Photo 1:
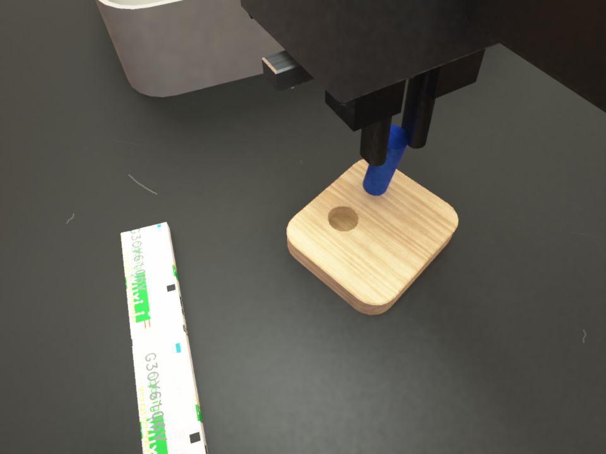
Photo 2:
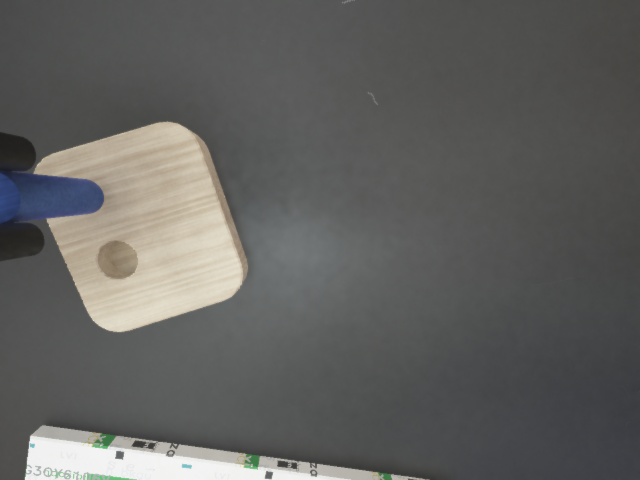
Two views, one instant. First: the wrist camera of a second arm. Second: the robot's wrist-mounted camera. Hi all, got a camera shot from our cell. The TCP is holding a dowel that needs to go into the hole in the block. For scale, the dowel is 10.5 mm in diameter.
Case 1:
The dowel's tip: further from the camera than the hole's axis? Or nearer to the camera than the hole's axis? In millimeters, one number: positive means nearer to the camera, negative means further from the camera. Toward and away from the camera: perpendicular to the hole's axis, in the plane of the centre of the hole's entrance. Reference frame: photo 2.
-4
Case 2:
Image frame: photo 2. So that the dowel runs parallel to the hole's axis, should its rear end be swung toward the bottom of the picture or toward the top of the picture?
Up
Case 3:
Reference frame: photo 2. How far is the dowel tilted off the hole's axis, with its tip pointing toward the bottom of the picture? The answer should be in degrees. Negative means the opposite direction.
-2
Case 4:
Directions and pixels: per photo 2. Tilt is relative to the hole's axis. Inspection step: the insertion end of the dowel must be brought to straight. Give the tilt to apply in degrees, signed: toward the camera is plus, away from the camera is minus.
7°
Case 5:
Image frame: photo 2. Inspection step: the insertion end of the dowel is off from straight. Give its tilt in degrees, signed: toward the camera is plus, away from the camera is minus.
-7°
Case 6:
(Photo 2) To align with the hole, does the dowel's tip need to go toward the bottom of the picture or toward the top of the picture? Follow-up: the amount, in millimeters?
Down, 21 mm
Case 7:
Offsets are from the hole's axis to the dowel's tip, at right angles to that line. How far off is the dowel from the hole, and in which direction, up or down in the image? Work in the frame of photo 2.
21 mm up
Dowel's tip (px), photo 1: [375, 184]
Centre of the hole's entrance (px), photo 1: [343, 218]
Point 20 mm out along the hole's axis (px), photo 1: [347, 188]
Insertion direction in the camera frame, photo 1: [0.00, 0.53, 0.85]
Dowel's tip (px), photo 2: [84, 196]
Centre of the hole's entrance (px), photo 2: [117, 260]
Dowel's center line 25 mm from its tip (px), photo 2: [19, 196]
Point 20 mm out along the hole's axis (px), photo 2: [69, 276]
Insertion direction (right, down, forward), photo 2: [-0.07, -0.13, 0.99]
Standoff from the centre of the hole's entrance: 2 mm
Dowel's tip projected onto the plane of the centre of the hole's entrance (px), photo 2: [88, 196]
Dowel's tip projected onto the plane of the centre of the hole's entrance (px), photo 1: [374, 187]
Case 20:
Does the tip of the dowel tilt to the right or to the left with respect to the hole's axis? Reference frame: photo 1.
Left
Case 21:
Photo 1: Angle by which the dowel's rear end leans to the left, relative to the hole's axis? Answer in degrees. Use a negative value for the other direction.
-5
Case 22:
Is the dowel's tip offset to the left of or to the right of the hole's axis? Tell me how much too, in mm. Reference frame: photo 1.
Right, 10 mm
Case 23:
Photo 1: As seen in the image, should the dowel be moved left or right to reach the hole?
Left
